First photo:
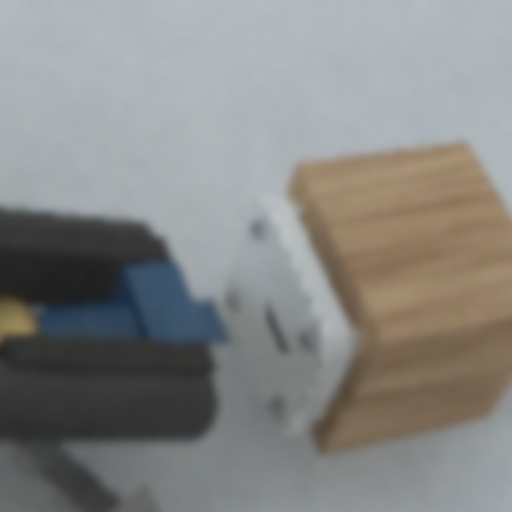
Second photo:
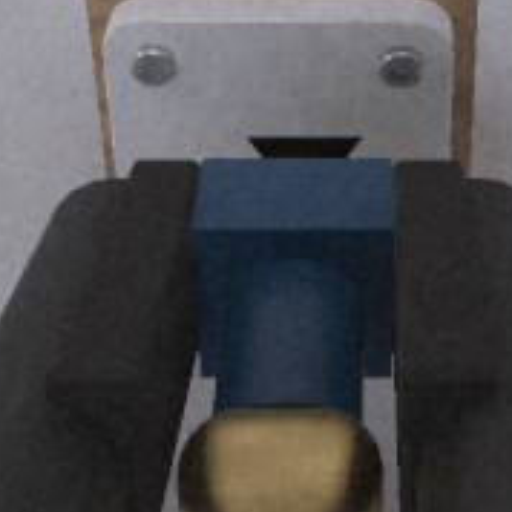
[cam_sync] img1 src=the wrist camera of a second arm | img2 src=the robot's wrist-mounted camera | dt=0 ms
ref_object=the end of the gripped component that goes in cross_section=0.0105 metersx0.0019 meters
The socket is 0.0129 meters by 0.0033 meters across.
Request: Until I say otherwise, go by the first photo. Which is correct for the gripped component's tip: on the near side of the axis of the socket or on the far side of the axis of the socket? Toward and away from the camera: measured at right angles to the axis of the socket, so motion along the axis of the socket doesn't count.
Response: near side

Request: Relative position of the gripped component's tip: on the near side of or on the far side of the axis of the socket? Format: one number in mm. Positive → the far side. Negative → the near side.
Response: -5.4

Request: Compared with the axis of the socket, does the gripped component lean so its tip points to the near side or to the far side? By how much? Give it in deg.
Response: far side, 3.9°

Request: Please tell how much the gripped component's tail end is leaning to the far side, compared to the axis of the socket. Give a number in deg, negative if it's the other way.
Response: -3.9

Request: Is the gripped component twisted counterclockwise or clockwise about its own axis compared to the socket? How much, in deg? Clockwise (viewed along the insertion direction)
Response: 0.0°
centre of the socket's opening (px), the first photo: [275, 329]
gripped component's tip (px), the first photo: [221, 323]
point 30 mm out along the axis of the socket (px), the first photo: [126, 353]
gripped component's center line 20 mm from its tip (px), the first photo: [119, 335]
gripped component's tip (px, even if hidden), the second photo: [302, 182]
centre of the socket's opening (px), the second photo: [304, 148]
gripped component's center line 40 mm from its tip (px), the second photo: [282, 492]
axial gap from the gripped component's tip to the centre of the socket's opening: 12.9 mm
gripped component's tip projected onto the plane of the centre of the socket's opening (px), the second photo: [308, 104]
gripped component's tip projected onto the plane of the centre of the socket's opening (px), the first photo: [284, 313]
